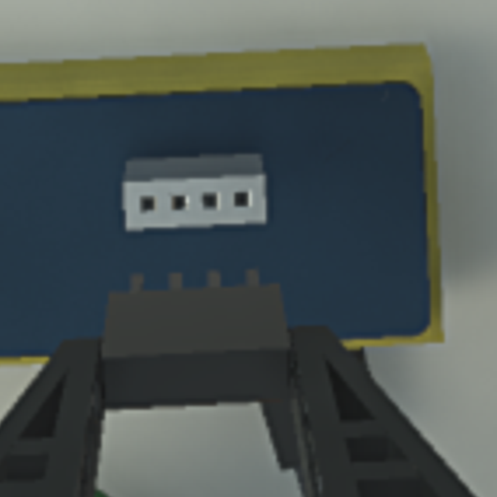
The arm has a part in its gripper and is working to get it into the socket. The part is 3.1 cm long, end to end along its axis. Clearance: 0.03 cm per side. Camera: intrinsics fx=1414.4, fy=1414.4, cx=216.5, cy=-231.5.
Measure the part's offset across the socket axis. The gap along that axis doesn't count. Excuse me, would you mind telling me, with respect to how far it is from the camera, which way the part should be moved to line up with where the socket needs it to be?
Farther from the camera
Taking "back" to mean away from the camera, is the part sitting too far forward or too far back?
too far forward
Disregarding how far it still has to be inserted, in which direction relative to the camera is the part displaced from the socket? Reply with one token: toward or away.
toward
